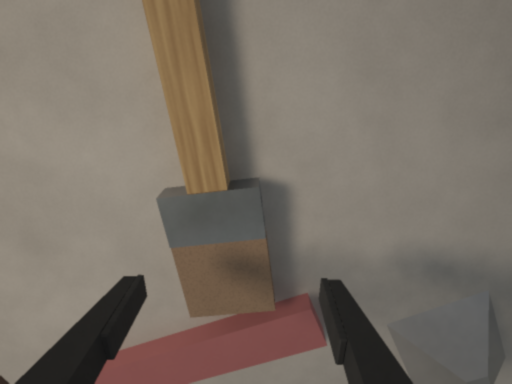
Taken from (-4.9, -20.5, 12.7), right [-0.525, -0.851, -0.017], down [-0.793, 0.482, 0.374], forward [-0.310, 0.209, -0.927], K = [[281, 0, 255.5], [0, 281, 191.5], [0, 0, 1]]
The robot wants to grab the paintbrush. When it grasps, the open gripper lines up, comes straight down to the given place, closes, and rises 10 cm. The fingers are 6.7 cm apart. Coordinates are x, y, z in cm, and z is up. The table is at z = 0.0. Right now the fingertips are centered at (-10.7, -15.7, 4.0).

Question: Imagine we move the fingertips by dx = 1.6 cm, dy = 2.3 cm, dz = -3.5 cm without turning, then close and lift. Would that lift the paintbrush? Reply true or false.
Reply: false

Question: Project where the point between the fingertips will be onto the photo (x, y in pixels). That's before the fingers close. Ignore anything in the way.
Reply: (183, 235)

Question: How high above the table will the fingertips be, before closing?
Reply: 0.5 cm

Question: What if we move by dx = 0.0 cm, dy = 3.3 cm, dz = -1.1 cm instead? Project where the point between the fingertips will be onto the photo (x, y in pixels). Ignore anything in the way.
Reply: (173, 300)
